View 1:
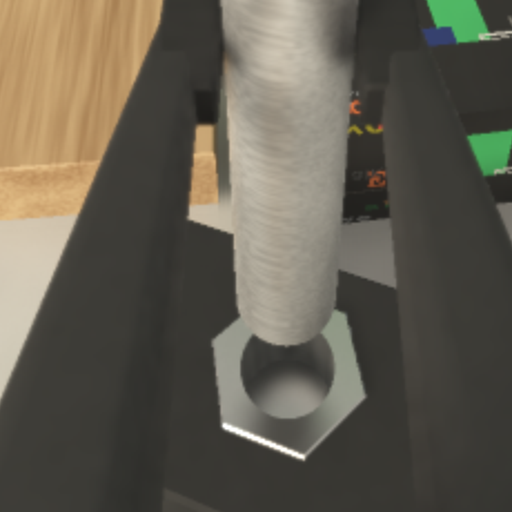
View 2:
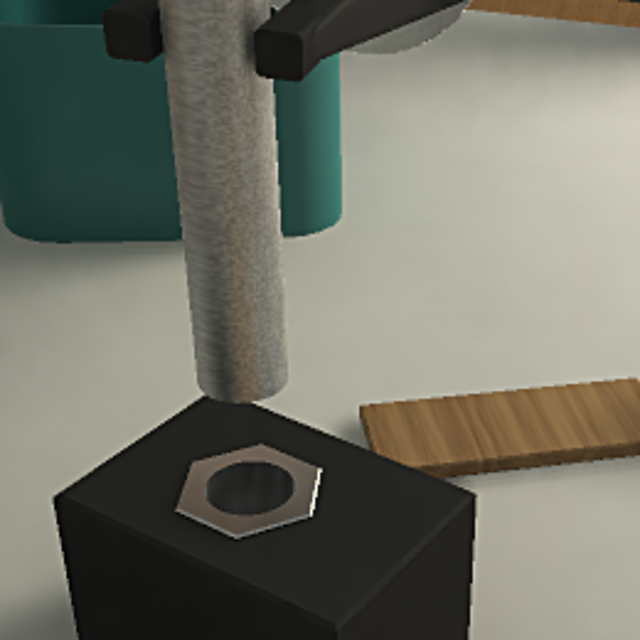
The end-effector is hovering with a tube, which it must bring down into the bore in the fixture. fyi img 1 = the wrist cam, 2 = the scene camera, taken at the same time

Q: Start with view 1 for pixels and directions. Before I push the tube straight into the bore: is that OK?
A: Yes. It's lined up and straight, so guide it straight in.
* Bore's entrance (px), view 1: [287, 366]
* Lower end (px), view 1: [286, 294]
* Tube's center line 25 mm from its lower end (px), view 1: [287, 208]
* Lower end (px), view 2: [243, 378]
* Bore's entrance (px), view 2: [249, 487]
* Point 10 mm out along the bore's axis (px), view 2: [246, 446]
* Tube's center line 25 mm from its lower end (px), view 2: [233, 257]
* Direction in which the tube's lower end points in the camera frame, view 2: [-0.06, 0.82, 0.56]
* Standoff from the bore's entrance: 26 mm
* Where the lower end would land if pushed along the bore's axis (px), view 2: [251, 487]
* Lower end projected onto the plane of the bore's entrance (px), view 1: [286, 366]
